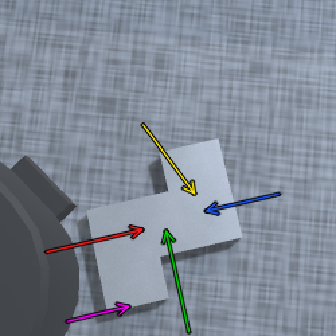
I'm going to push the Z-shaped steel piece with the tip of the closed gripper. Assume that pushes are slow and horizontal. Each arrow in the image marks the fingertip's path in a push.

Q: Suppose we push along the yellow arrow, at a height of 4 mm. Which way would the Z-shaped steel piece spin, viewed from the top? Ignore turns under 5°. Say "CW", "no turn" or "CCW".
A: CW
